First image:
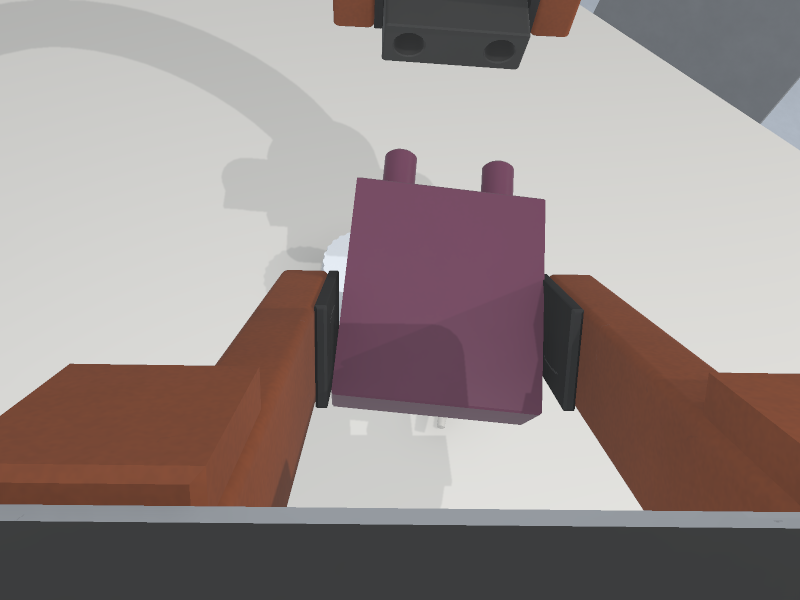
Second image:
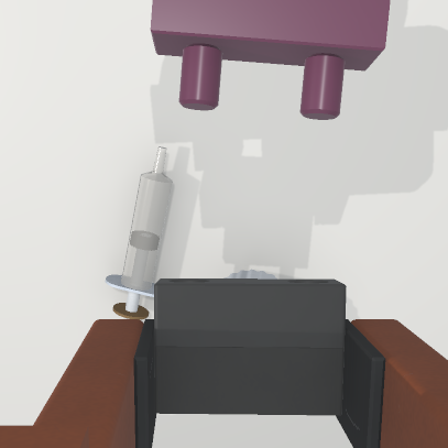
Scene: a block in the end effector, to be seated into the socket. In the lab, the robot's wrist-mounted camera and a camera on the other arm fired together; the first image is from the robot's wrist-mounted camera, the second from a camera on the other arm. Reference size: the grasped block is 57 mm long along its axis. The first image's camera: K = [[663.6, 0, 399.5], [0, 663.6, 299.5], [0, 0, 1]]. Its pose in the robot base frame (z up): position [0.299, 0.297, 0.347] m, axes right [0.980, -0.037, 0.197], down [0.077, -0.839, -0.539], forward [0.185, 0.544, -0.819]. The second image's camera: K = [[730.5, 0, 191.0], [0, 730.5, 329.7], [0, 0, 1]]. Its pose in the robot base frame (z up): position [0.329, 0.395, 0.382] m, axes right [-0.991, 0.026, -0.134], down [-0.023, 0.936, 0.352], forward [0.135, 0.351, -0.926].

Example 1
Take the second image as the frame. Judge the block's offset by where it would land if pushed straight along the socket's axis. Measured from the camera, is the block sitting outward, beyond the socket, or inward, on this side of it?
Outward
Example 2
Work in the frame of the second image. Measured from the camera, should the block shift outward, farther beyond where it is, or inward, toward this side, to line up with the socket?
Inward
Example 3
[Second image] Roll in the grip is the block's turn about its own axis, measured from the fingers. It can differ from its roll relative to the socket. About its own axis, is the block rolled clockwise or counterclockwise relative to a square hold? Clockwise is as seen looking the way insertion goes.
clockwise
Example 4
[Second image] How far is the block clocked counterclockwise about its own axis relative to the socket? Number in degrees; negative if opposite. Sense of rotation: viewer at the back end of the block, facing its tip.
1
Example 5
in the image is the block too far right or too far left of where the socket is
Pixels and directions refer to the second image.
too far right
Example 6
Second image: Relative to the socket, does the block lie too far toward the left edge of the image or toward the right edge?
It lies too far toward the right edge.
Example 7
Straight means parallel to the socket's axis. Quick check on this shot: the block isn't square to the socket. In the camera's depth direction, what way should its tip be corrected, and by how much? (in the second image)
Away from the camera, 3°
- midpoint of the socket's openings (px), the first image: (454, 48)
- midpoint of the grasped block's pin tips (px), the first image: (449, 161)
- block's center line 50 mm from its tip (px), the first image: (434, 377)
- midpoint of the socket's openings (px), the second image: (248, 281)
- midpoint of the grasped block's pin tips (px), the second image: (258, 111)
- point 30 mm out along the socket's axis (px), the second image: (250, 115)
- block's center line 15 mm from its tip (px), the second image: (266, 26)
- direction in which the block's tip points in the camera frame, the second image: [-0.08, 0.99, 0.10]
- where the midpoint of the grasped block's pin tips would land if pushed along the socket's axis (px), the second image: (256, 280)
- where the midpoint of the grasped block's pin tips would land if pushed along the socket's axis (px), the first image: (447, 53)
